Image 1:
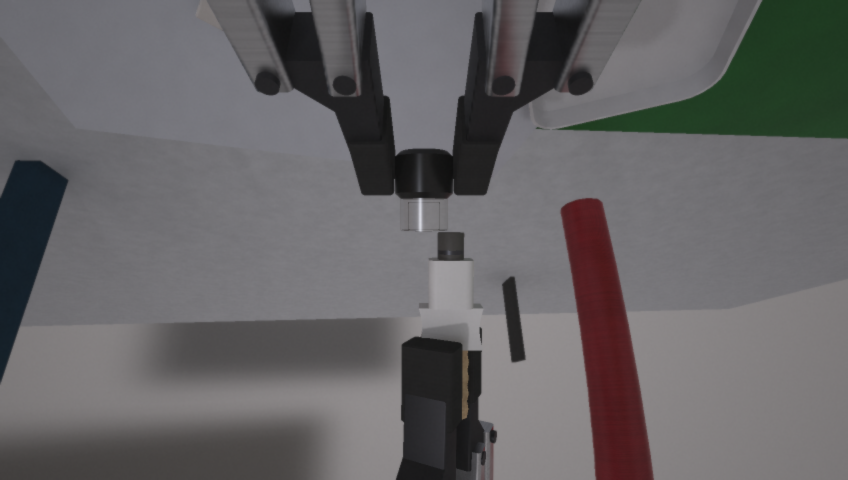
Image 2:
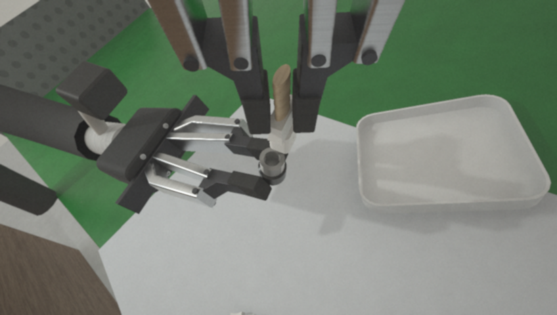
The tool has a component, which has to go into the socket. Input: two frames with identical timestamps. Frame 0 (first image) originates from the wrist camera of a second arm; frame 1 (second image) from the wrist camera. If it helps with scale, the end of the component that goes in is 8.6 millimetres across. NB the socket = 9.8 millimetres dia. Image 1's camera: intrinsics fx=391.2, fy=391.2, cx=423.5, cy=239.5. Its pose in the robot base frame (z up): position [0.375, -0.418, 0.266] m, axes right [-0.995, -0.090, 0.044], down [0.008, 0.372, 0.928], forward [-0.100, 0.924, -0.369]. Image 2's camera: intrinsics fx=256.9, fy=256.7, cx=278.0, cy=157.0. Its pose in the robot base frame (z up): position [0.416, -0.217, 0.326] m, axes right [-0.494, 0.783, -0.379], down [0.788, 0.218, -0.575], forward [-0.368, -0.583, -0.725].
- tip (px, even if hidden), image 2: (283, 148)
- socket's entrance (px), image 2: (272, 158)
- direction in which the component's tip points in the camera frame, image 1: [0.00, -1.00, -0.04]
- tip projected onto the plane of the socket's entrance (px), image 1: (450, 229)
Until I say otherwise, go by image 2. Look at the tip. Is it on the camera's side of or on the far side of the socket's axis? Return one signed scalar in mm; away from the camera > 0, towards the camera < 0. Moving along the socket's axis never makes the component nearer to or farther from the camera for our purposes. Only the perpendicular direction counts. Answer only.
+7
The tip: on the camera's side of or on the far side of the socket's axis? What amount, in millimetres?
far side, 7 mm
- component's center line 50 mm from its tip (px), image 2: (282, 92)
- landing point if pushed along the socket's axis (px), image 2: (283, 148)
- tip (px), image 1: (450, 232)
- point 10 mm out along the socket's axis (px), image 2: (271, 151)
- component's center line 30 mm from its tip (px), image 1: (450, 324)
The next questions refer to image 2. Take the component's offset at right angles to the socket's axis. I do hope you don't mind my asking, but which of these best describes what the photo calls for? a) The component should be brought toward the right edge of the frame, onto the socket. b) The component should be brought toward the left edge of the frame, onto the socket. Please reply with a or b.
b
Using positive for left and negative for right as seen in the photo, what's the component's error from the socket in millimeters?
-7 mm
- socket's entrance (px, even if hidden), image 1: (424, 230)
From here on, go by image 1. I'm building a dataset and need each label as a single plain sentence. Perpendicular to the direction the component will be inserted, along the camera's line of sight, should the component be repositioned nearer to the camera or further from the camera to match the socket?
It should be repositioned nearer to the camera.
